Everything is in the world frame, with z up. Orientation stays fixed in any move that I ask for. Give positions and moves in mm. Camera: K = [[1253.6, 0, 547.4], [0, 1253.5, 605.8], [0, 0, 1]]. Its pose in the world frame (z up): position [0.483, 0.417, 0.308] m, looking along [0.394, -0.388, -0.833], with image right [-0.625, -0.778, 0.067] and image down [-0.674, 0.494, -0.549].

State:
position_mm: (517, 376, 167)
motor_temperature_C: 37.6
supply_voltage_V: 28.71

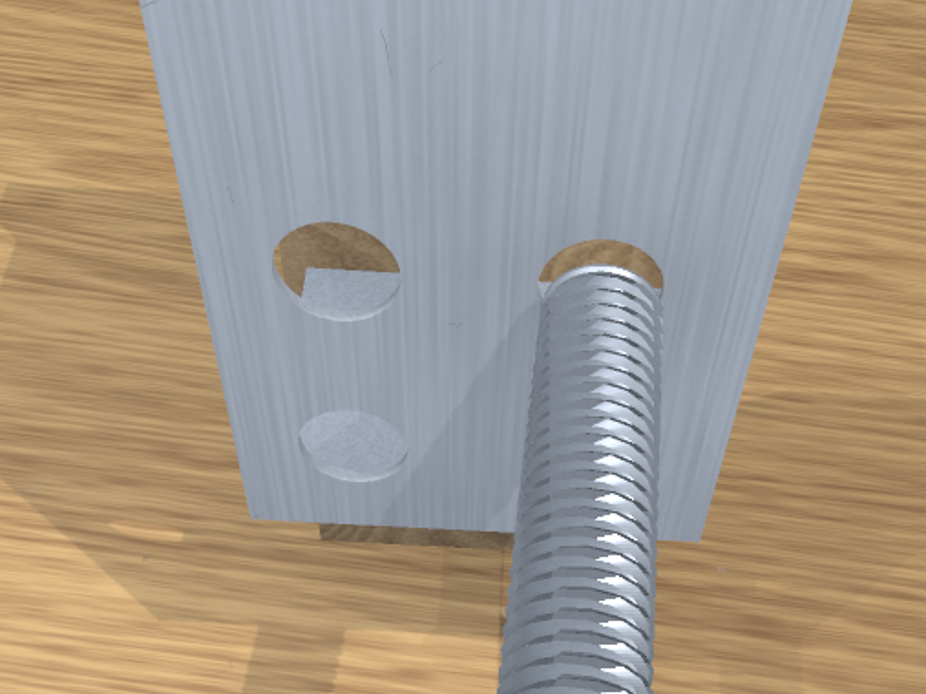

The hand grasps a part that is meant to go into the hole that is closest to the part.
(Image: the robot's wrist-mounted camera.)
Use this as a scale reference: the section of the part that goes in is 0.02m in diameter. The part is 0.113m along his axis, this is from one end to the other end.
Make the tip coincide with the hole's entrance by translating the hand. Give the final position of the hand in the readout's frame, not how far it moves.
(521, 373, 167)
